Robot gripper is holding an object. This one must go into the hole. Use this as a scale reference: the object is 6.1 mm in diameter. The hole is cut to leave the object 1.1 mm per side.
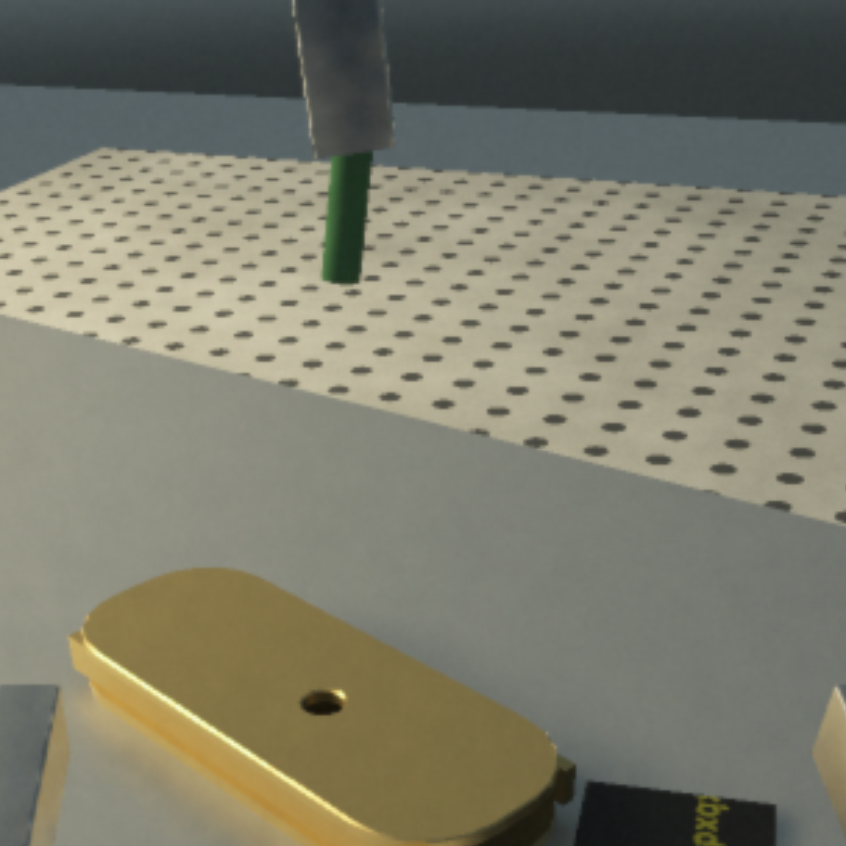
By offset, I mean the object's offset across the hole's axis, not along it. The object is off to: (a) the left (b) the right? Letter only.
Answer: b
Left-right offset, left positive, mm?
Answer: -6 mm
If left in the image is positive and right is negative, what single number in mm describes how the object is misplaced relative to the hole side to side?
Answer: -6 mm
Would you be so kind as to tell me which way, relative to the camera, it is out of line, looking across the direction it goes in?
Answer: Toward the camera
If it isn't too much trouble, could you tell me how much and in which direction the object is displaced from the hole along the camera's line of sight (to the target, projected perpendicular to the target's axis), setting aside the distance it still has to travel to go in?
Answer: 4 mm toward the camera
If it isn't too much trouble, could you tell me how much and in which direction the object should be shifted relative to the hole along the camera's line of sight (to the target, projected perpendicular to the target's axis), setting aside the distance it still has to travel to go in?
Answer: 4 mm away from the camera
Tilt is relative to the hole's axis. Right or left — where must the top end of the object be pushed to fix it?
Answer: It must be pushed to the left.
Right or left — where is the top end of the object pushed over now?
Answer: It is pushed over to the right.
